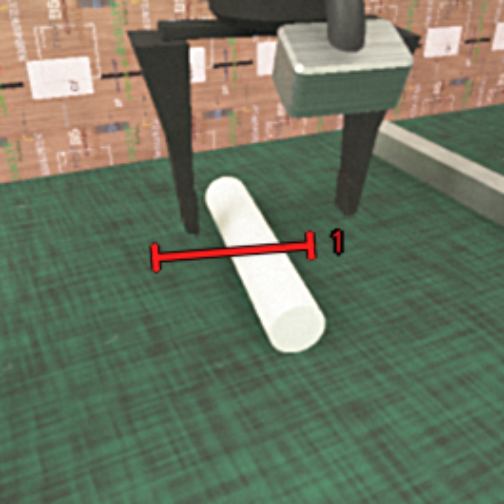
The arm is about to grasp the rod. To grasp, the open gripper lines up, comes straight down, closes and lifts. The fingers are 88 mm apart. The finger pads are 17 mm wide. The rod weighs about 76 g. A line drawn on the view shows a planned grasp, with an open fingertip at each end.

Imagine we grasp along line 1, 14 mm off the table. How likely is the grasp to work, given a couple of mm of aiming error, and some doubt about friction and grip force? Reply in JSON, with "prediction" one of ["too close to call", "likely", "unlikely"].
{"prediction": "likely"}
